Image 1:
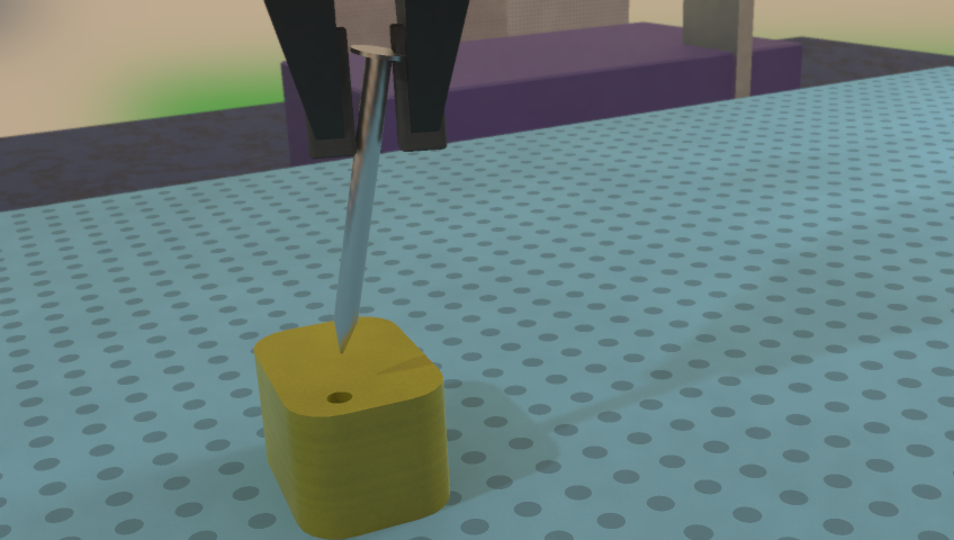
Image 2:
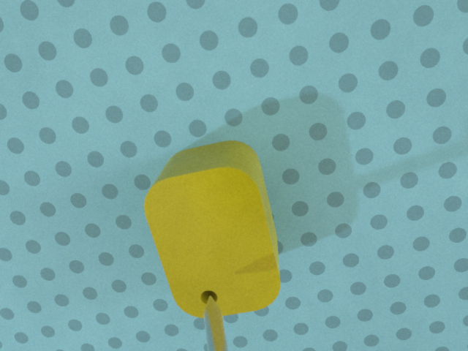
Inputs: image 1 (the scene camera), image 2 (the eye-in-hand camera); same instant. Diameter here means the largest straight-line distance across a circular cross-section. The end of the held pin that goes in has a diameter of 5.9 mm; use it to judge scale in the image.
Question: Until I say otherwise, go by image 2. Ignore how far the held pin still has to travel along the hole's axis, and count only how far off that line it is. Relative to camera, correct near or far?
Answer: Far
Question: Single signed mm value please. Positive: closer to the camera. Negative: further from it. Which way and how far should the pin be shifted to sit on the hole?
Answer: -6.7
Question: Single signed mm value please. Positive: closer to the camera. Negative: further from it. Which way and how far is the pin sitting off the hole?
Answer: 6.7
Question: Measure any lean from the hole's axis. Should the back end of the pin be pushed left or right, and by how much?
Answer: Left, 11°
